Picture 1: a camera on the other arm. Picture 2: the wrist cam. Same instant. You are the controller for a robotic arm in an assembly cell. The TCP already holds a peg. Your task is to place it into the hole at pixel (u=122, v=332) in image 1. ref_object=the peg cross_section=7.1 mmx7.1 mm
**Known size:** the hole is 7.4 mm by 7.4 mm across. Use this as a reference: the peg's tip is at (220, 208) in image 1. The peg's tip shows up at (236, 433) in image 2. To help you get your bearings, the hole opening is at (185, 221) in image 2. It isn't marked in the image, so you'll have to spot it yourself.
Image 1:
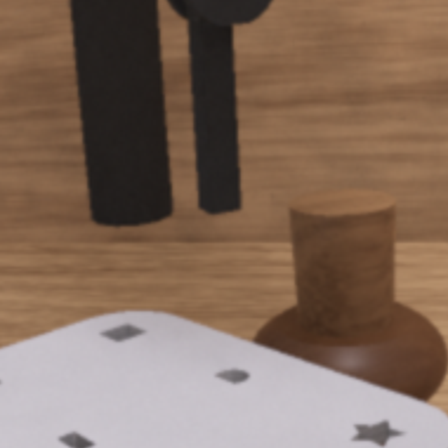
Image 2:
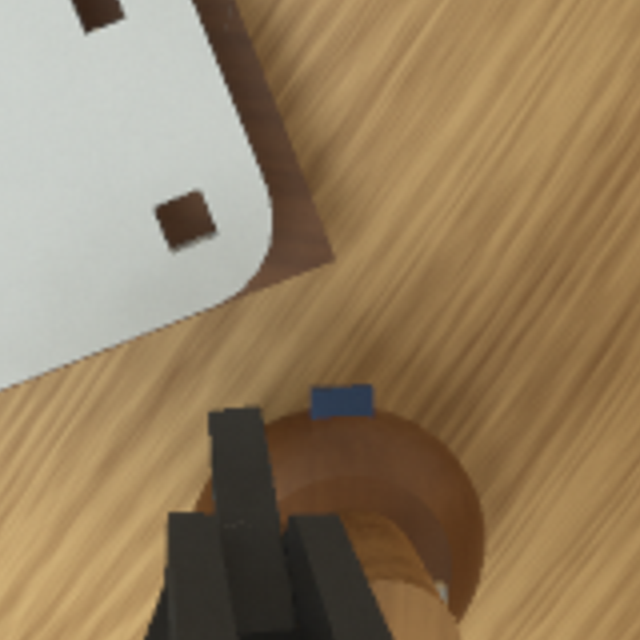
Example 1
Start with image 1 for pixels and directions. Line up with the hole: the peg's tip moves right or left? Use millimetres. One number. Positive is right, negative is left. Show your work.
Tip at (220, 208), hole at (122, 332)
Gap along the axis ≈ 20.9 mm
Pushed straight in, it lands at (227, 302)
Its miss has a component of 106.7 px right
Scale that way ≈ 4.8 px/mm
Offset = 106.7 / 4.8 = 22.2 mm
Answer: -22.2

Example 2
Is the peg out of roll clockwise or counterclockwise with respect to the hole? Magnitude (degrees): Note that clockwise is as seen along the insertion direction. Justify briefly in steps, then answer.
Across its tip, its midline runs from (204, 211) to (235, 206)
Matched to the hole, that would run from (207, 212) to (232, 205)
So it's rolled about 16° clockwise
Answer: 16 deg clockwise

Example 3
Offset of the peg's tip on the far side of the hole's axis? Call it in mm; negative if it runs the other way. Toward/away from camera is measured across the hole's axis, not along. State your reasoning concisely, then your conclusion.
Tip at (220, 208), hole at (122, 332)
Gap along the axis ≈ 20.9 mm
Pushed straight in, it lands at (227, 302)
Its miss has a component of 20.0 px away from the camera
Scale that way ≈ 1.66 px/mm
Offset = 20.0 / 1.66 = 12.0 mm
Answer: 12.0
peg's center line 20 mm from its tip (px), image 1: (214, 114)
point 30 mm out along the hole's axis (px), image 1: (107, 188)
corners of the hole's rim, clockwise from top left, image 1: (97, 333), (127, 323), (148, 331), (118, 342)
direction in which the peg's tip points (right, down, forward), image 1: [0.05, 0.95, 0.32]
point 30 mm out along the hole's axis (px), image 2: (196, 265)
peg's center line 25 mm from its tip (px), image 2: (244, 503)
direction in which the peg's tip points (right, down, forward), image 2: [0.07, -0.26, 0.96]
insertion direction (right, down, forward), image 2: [0.03, -0.25, 0.97]
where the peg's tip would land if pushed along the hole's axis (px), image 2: (225, 387)
